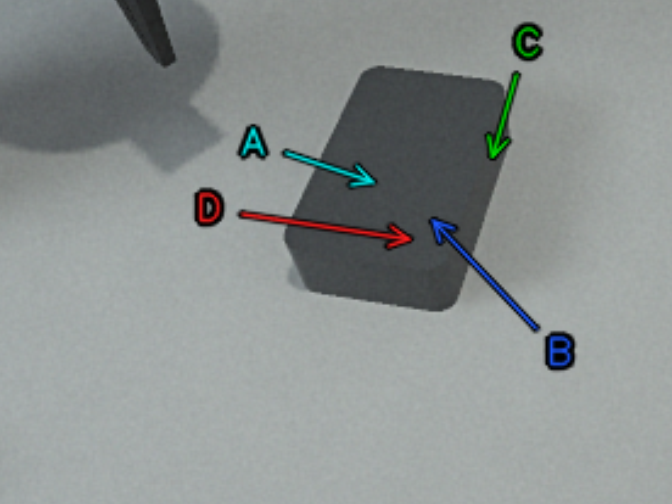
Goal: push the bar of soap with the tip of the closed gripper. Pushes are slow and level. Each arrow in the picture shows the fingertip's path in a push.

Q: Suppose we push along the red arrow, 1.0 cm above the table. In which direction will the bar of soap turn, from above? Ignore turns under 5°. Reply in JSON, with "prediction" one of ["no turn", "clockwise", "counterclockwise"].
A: {"prediction": "counterclockwise"}
